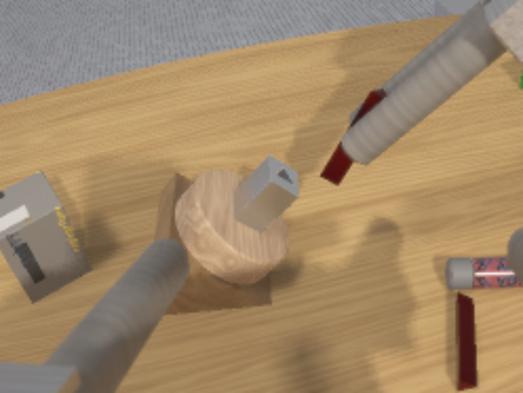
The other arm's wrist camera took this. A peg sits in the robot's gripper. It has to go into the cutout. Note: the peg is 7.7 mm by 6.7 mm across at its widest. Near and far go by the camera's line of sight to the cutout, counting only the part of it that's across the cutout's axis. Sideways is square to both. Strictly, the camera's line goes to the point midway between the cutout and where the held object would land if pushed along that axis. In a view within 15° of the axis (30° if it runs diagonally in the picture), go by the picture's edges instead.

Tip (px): (329, 178)
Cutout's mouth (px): (284, 175)
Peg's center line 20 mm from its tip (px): (356, 135)
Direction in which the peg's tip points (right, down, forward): [-0.44, 0.69, 0.58]
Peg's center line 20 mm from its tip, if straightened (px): (368, 142)
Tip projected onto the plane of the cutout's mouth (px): (310, 195)
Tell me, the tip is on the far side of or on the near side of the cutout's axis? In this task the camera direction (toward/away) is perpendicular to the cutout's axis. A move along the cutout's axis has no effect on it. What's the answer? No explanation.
Far side
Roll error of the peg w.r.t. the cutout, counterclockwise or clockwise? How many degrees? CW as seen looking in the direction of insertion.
Unclear from this view: probably between 60° clockwise and 14° clockwise. A closer look or another angle would help.
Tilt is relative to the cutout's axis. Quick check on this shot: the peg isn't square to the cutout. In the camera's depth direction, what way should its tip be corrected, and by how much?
Toward the camera, 8°
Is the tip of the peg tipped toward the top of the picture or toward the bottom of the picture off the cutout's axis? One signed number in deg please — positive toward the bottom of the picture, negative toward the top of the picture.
13
